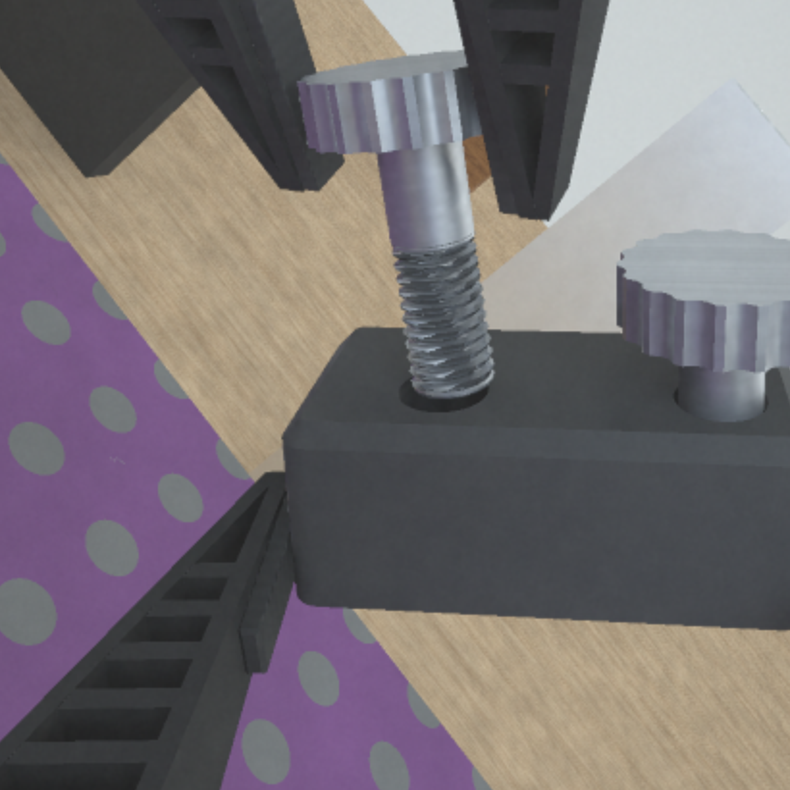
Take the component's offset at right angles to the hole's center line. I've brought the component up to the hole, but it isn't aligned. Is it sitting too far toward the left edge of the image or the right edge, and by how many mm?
The right edge, 1.3 mm

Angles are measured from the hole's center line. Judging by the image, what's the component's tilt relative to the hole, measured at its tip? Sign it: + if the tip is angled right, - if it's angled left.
5.7°

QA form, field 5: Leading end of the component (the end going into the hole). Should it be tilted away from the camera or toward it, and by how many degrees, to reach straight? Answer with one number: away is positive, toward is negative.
3.4°
